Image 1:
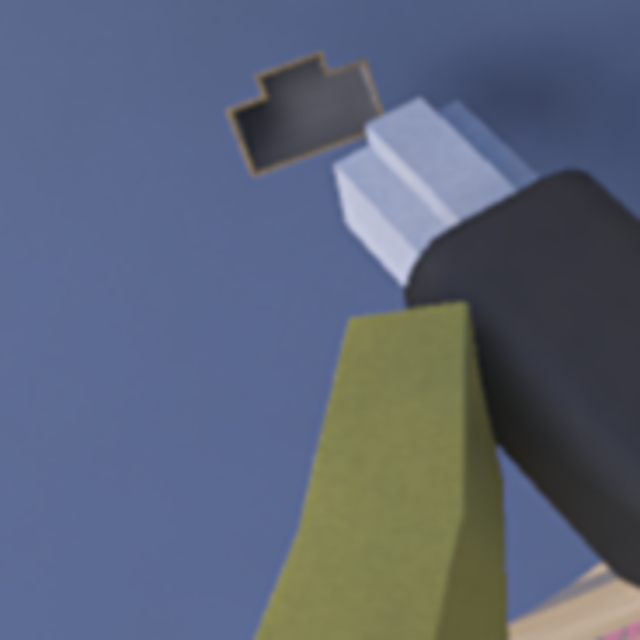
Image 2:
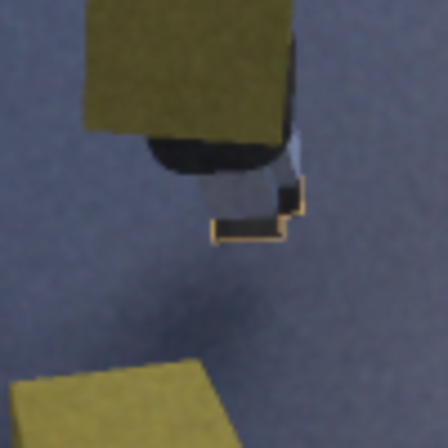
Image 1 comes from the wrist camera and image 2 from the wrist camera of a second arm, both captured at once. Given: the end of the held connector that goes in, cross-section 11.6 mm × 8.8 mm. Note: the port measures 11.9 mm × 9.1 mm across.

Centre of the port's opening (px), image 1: [307, 118]
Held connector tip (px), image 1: [400, 160]
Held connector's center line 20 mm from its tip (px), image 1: [540, 302]
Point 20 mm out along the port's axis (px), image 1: [354, 257]
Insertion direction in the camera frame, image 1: [-0.38, -0.66, 0.65]
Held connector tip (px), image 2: [245, 168]
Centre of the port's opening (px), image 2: [246, 198]
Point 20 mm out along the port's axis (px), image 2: [240, 56]
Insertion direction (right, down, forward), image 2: [0.10, 0.59, 0.80]
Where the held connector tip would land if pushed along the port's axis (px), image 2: [248, 239]
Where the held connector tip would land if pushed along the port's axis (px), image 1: [374, 93]

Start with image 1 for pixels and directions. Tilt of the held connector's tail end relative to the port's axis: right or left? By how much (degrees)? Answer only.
17° right

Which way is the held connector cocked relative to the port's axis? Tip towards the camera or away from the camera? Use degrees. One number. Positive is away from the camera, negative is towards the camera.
-8

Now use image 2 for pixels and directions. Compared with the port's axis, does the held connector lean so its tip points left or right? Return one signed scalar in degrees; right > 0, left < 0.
7

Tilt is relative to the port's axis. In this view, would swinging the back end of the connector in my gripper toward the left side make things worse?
Yes
